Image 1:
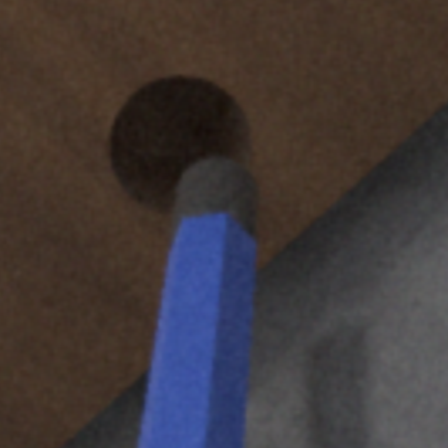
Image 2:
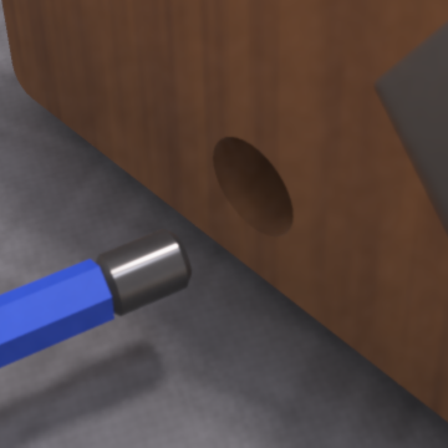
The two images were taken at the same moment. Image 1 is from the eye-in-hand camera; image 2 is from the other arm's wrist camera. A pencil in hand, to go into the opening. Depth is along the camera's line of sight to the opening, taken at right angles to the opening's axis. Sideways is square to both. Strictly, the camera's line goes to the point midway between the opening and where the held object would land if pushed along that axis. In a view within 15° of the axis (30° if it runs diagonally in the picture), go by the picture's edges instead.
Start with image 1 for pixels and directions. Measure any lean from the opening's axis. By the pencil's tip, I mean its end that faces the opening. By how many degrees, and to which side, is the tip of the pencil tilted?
15° to the right
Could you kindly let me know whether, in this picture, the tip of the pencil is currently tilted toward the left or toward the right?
The tip is tilted toward the right.
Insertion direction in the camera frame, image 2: [0.72, -0.40, 0.56]
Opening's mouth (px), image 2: (251, 187)
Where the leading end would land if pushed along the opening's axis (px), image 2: (259, 199)
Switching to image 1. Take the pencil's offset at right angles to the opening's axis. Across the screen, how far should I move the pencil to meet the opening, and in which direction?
2 mm to the left
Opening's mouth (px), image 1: (181, 147)
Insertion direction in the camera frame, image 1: [-0.24, -0.45, 0.86]
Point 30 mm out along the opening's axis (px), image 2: (75, 312)
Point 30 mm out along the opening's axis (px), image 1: (224, 249)
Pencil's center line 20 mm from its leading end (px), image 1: (206, 305)
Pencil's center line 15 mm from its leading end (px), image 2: (71, 301)
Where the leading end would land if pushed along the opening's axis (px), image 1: (199, 147)
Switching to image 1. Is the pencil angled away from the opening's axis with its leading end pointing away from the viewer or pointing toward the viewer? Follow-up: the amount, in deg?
Toward, 5 degrees
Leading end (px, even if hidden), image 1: (219, 190)
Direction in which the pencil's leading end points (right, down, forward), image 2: [0.88, -0.28, 0.38]
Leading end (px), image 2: (181, 255)
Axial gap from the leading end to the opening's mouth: 14 mm
